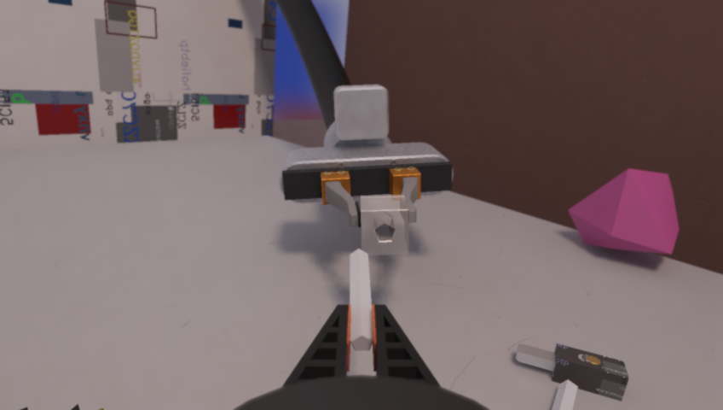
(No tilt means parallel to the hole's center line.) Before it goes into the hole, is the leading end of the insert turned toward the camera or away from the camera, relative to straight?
toward

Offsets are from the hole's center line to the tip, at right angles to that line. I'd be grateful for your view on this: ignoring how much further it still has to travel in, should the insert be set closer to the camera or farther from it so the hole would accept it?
closer

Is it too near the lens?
No

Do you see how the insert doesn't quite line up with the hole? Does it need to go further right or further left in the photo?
It needs to go further right.

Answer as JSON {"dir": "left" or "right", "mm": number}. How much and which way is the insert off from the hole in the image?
{"dir": "left", "mm": 12.3}

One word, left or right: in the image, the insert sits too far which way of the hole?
left
